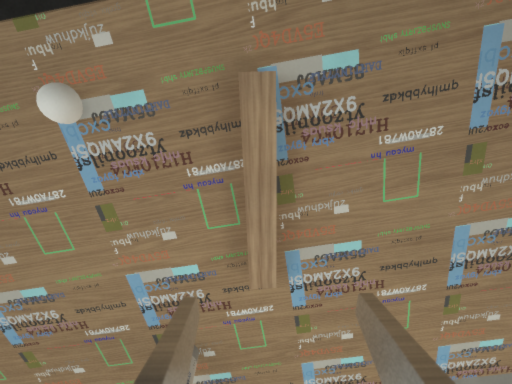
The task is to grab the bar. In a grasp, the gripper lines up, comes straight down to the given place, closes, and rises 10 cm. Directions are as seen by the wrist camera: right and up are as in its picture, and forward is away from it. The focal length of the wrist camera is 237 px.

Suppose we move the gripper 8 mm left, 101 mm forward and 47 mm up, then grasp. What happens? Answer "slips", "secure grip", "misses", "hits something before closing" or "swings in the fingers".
misses
